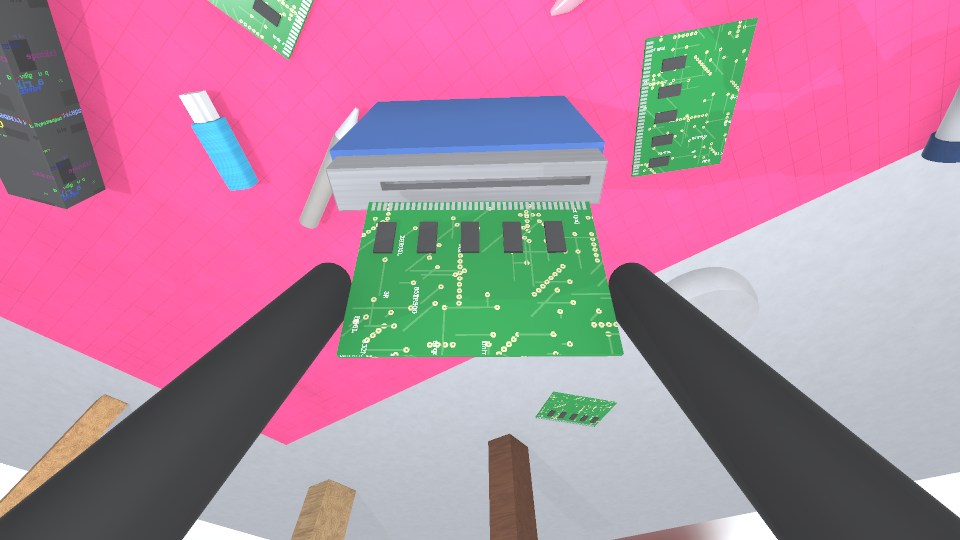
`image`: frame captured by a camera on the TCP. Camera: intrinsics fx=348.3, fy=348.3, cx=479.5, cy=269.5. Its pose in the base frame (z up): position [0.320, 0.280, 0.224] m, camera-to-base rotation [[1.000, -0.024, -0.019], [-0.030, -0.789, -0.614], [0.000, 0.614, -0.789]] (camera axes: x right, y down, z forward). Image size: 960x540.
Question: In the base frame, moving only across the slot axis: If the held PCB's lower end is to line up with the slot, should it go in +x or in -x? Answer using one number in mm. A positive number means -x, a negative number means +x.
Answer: -2.2

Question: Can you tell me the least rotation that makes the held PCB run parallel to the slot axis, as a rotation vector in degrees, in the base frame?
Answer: [-21, 0, 0]

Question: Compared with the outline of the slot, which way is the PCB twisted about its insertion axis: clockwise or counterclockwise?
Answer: It's twisted clockwise.

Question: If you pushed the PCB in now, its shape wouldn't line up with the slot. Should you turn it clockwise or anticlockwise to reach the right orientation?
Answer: Turn it anticlockwise.

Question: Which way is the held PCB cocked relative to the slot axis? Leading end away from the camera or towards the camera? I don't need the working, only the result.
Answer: towards

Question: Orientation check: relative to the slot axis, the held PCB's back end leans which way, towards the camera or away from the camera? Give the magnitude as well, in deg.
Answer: 20.6 degrees away

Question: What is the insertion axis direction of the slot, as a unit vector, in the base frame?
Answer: [0.00, 0.00, -1.00]

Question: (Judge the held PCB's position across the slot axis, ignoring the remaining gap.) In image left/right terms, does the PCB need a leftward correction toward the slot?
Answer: No

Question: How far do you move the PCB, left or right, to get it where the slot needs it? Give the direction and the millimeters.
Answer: 2.2 mm right

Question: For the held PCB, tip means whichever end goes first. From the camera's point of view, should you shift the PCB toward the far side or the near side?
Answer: The near side

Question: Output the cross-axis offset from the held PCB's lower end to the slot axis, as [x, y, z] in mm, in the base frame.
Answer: [2.2, 1.7, 0.0]
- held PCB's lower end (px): [479, 202]
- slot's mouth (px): [484, 183]
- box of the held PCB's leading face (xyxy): [373, 200, 584, 204]
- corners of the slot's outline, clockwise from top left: [380, 182], [590, 176], [589, 184], [381, 190]
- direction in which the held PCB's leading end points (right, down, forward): [-0.01, -0.85, 0.52]
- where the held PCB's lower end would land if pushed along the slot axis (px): [479, 187]
